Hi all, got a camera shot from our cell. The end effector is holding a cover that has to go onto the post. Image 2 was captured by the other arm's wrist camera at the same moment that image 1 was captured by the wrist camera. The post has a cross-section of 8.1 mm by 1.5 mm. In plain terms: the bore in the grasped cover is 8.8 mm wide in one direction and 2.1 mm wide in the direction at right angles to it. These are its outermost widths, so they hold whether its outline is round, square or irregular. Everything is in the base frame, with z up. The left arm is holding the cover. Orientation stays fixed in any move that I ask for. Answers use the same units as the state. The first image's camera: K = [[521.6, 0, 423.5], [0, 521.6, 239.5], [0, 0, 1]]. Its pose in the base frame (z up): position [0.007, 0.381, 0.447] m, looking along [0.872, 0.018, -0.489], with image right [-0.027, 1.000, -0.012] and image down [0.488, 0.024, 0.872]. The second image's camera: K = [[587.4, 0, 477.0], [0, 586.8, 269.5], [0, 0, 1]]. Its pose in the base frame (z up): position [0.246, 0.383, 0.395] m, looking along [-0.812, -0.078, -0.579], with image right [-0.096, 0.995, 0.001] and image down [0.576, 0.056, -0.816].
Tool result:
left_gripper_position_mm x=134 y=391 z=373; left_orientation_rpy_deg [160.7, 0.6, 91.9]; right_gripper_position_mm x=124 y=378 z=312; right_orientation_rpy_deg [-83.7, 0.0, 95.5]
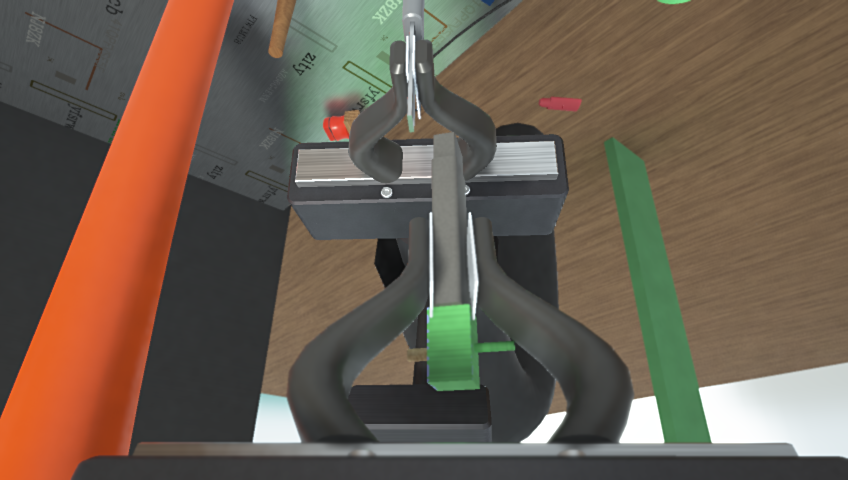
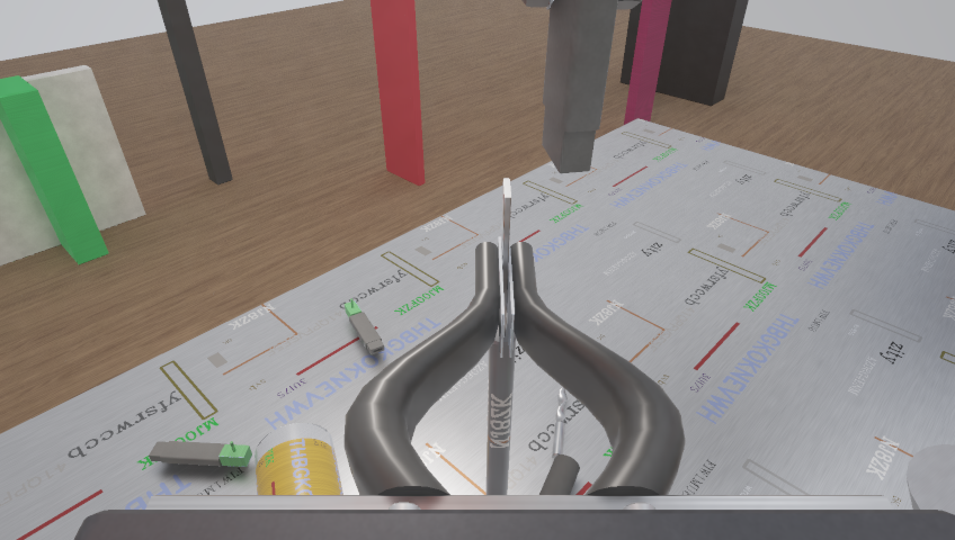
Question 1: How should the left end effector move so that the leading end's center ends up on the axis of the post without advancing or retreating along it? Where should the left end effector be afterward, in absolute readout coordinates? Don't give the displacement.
x=134 y=379 z=373
